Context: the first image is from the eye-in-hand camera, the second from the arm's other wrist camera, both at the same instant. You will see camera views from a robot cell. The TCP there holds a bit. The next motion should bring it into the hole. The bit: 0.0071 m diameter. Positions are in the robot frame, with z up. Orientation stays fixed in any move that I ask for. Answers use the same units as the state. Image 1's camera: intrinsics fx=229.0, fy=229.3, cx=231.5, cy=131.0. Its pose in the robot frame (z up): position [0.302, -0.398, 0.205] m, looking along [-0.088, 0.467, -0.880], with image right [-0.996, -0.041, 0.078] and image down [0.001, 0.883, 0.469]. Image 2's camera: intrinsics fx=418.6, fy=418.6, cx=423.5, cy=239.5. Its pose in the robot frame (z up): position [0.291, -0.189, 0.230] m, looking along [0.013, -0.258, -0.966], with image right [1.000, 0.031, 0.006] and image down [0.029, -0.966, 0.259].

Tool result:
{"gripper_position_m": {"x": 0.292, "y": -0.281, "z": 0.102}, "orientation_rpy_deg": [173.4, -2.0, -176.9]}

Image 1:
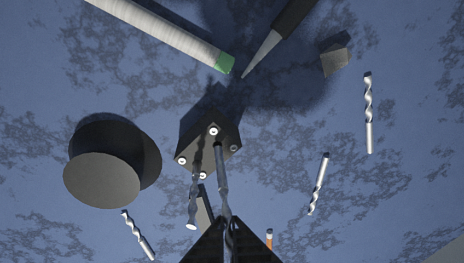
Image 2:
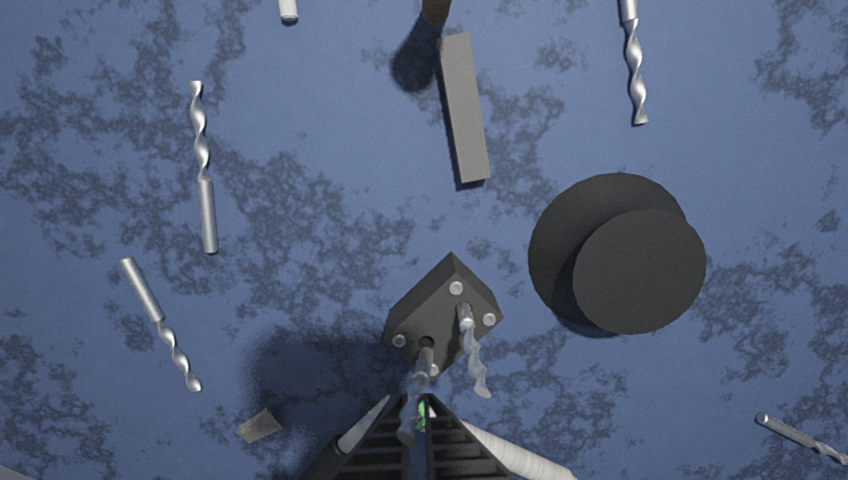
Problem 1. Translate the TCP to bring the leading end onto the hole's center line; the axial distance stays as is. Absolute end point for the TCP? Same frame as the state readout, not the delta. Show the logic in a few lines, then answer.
Now at {"x": 0.292, "y": -0.281, "z": 0.102}
Move by {"x": 0.000, "y": 0.002, "z": 0.000}
x: 0.292 + 0.000 = 0.292
y: -0.281 + 0.002 = -0.279
z: 0.102 + 0.000 = 0.102
So: {"x": 0.292, "y": -0.279, "z": 0.102}
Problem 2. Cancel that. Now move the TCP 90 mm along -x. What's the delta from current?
{"x": -0.090, "y": 0.000, "z": 0.000}
